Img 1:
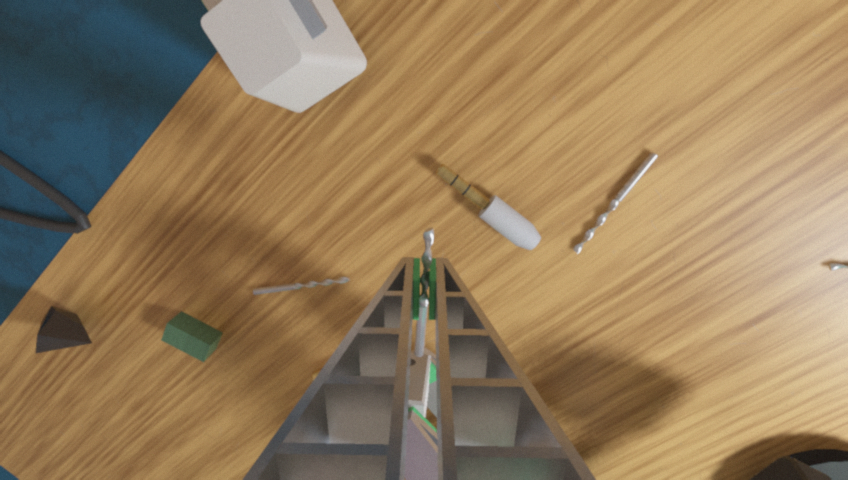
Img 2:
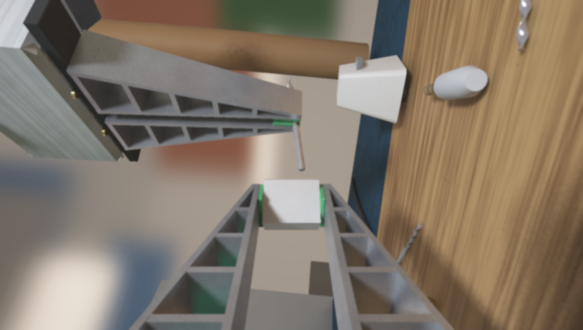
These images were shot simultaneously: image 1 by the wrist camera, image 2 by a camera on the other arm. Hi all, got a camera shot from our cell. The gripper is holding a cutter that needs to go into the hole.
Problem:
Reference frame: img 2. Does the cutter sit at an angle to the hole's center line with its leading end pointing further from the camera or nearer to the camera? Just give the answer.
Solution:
further
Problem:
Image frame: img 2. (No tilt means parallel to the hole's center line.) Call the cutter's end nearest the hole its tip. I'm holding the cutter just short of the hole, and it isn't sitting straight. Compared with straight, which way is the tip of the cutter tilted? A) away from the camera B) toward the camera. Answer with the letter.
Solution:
A
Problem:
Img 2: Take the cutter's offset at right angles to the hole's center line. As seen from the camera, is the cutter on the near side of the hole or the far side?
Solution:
near
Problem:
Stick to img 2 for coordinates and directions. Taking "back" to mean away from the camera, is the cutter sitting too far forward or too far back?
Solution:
too far forward
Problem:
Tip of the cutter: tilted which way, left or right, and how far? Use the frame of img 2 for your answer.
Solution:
7° to the right
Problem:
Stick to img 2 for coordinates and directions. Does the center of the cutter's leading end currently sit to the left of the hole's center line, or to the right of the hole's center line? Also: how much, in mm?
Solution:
1.9 mm left
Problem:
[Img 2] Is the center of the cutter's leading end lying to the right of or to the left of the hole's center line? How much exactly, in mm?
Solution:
1.9 mm left
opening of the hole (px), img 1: (410, 362)
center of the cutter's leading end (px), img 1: (418, 354)
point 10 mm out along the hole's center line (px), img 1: (411, 342)
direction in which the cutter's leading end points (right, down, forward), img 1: [-0.06, 0.82, 0.56]
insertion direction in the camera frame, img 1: [-0.05, 0.89, 0.46]
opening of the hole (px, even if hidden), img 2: (305, 183)
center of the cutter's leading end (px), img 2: (301, 170)
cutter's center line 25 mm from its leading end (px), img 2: (295, 128)
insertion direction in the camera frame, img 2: [0.00, 0.91, -0.41]
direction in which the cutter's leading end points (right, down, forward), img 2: [0.12, 0.92, -0.38]
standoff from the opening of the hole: 6.3 mm
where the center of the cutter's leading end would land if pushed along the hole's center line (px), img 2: (302, 181)
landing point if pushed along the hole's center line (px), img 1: (418, 366)
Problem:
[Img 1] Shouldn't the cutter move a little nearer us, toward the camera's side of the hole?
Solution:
No
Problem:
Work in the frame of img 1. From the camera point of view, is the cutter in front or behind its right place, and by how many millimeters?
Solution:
In front, 2.2 mm
